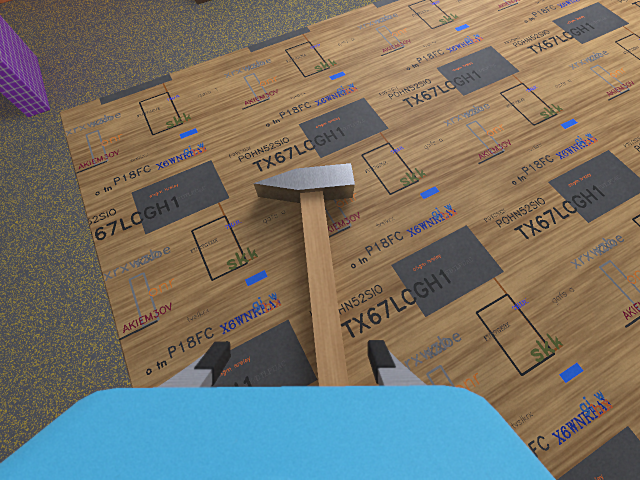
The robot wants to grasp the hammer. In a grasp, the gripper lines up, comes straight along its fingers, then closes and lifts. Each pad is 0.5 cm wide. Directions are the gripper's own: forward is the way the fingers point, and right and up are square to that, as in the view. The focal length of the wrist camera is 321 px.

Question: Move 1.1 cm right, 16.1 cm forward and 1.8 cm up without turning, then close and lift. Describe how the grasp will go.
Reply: It swings in the fingers, since they grip too far from its center of mass.

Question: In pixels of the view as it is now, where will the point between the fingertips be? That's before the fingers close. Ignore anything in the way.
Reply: [322, 252]
